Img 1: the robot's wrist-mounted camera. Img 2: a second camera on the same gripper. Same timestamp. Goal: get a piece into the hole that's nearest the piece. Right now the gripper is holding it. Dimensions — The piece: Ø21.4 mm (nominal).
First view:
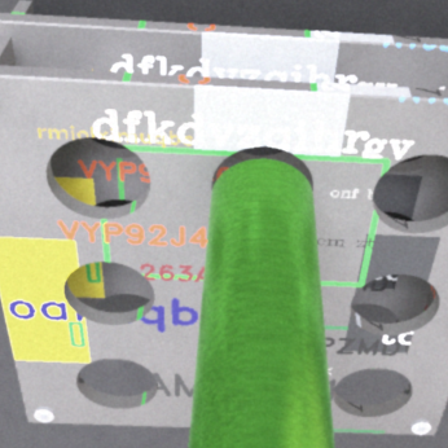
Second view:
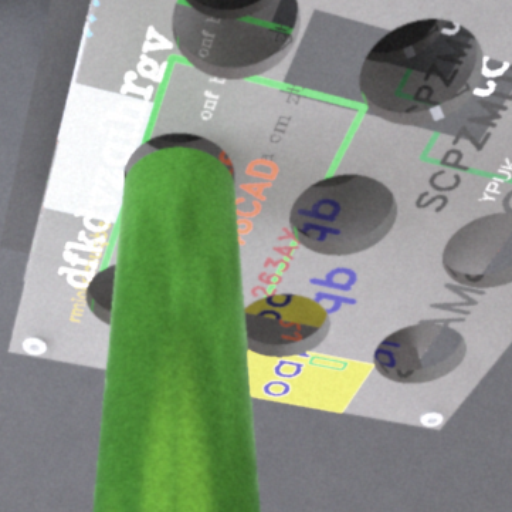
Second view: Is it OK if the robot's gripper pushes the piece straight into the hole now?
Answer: Yes. It's lined up and straight, so push it straight in.
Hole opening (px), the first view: [262, 187]
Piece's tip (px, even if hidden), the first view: [262, 194]
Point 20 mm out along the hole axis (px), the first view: [263, 252]
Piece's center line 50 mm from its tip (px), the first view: [261, 392]
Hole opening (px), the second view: [179, 178]
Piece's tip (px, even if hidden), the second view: [179, 186]
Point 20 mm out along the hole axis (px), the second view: [178, 249]
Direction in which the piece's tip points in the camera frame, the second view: [-0.01, -0.62, 0.78]
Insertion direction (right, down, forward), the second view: [-0.01, -0.62, 0.79]
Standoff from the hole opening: 2 mm
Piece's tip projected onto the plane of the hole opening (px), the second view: [179, 179]
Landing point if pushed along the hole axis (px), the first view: [262, 188]

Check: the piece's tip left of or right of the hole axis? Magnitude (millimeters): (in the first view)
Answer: 0 mm

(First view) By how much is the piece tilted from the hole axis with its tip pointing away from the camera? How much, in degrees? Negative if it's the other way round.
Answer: 0

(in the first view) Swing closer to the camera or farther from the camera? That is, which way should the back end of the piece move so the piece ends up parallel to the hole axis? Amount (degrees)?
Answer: 0 degrees
